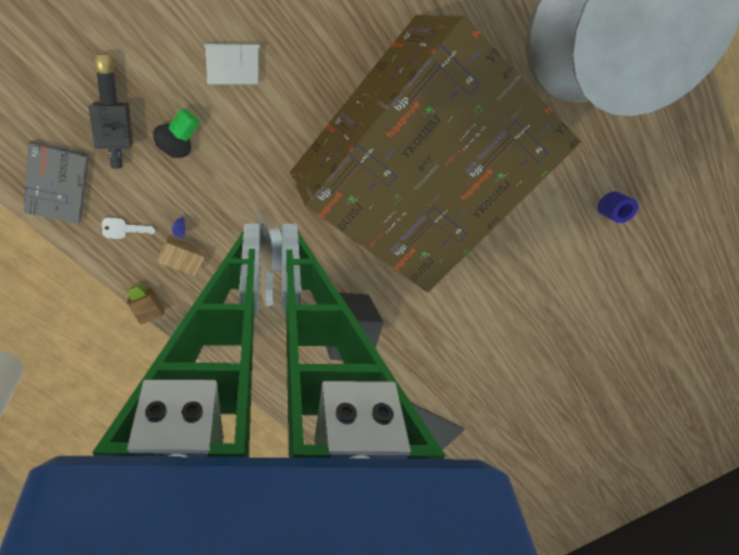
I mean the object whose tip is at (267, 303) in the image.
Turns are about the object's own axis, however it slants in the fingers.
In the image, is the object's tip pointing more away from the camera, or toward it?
Away
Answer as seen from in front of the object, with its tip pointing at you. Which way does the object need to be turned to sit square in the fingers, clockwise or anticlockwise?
Anticlockwise
